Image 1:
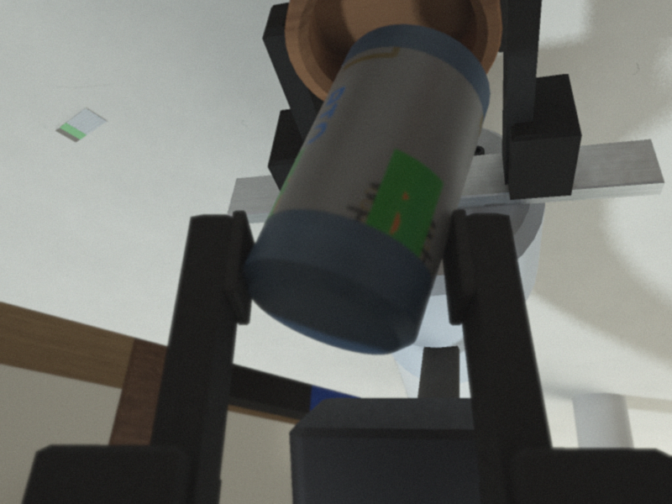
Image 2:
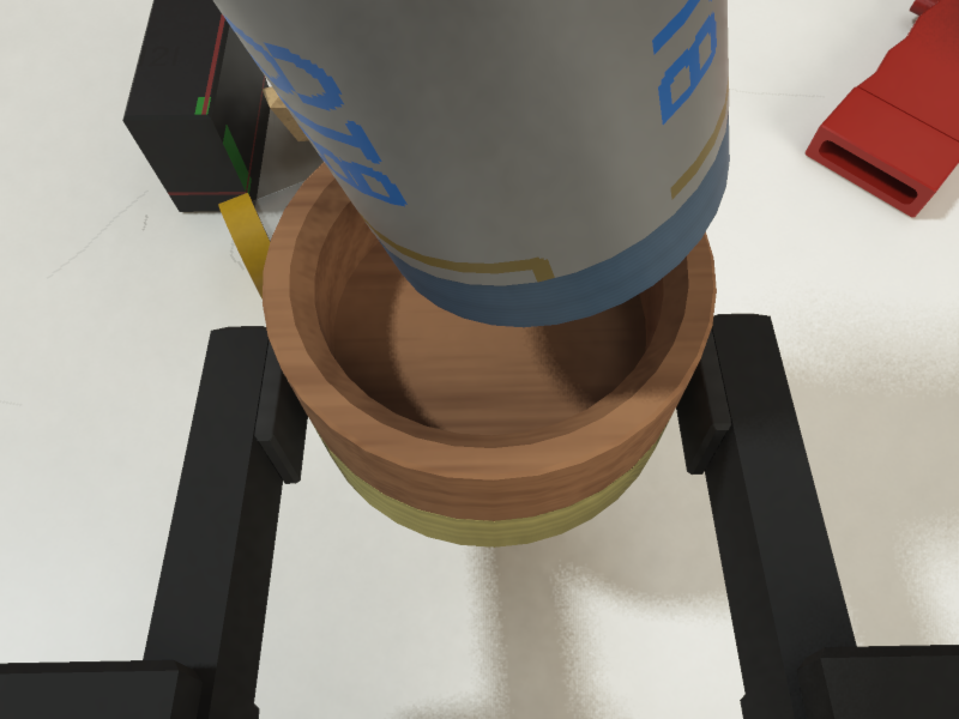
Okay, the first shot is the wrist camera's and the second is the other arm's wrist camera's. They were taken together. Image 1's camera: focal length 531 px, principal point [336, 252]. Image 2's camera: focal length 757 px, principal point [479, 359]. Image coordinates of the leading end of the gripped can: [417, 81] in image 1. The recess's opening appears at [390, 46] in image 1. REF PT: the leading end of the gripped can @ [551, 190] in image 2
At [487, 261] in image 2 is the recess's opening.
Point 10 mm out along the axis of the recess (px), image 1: [389, 80]
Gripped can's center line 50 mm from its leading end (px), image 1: [328, 305]
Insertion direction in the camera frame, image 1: [0.08, -0.87, 0.49]
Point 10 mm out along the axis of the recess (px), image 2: [486, 195]
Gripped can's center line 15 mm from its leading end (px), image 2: [504, 50]
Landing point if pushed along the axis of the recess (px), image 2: [544, 263]
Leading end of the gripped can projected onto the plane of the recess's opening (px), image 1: [417, 44]
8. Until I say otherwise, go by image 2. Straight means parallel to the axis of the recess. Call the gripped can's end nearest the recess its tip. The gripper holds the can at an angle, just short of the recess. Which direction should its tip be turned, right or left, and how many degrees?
Left, 16 degrees
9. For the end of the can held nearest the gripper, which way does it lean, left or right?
left
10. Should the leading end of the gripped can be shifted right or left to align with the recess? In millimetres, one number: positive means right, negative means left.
-5.6
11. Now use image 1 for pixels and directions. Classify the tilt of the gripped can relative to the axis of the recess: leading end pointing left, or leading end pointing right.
Right
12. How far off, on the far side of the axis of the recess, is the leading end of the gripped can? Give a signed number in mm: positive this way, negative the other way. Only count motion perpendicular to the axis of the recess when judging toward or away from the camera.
-0.5
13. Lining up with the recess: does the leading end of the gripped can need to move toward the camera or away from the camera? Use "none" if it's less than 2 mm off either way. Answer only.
none
